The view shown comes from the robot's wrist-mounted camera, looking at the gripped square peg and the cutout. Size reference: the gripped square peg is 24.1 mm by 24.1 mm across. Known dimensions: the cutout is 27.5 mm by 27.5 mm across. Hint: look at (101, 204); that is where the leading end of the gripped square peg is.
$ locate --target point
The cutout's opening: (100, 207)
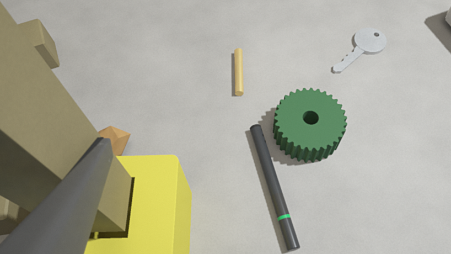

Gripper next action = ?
It's lined up and straight, so slide it straight in.
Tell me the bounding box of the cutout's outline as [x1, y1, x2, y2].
[63, 176, 135, 239]
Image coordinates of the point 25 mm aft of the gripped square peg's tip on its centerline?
(79, 185)
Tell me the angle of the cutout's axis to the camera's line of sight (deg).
27
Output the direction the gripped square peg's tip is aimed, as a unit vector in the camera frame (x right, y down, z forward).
[0.01, 0.47, 0.88]
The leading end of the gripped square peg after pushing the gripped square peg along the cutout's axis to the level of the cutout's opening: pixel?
(102, 205)
